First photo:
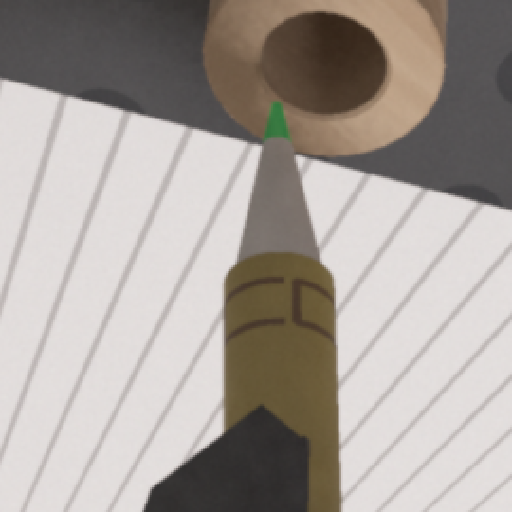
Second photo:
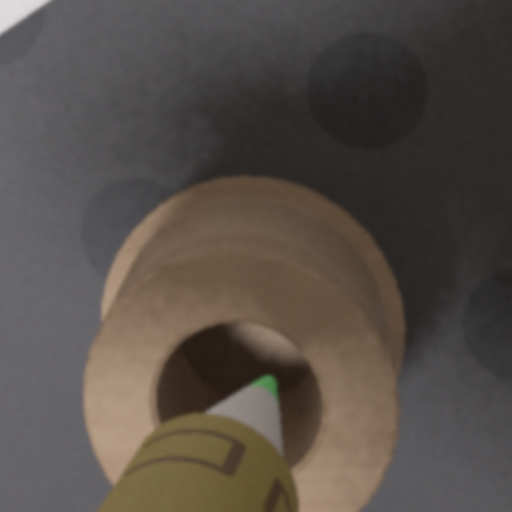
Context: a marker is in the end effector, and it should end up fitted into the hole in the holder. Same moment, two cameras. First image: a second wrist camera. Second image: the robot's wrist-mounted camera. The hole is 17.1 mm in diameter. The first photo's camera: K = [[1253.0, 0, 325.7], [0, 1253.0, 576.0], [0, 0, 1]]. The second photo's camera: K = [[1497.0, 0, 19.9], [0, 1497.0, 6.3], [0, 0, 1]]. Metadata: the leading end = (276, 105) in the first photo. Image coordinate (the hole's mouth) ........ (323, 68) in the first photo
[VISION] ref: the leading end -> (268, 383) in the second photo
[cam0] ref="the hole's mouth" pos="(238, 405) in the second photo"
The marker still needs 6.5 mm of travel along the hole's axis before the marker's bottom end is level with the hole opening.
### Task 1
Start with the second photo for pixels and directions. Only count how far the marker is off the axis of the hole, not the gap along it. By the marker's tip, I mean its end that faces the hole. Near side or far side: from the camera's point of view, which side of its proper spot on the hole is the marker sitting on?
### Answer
Near side

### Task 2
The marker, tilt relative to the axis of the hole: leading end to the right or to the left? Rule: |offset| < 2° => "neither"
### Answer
Right

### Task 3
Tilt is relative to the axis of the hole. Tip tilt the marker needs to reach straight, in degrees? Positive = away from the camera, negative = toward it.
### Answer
+2°

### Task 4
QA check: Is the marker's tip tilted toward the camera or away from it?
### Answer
The tip is tilted 2° toward the camera.
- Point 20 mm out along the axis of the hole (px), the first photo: (312, 181)
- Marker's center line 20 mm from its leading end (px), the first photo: (278, 231)
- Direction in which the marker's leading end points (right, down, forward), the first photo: [-0.03, -0.93, 0.36]
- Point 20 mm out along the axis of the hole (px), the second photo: (226, 480)
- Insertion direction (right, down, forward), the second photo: [0.19, -0.08, 0.98]
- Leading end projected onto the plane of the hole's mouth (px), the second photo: (270, 362)
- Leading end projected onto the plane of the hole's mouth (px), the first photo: (280, 69)

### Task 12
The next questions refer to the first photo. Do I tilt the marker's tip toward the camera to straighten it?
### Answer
No.

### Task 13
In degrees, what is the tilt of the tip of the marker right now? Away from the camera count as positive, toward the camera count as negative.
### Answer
-4°
